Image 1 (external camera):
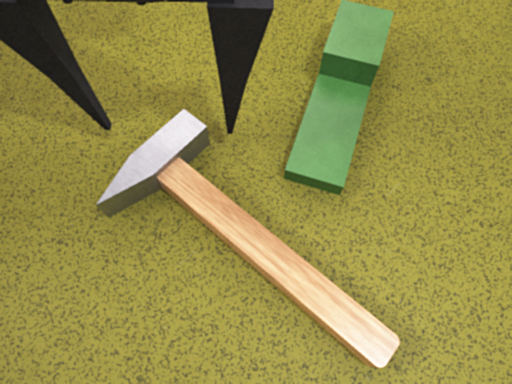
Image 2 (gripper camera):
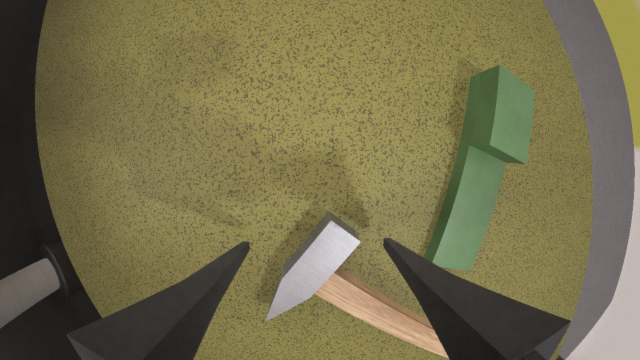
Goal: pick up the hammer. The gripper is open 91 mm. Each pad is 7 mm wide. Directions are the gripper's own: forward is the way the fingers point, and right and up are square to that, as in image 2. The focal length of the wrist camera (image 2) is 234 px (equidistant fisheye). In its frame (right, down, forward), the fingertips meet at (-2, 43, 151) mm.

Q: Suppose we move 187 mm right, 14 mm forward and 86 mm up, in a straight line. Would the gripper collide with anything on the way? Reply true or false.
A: true
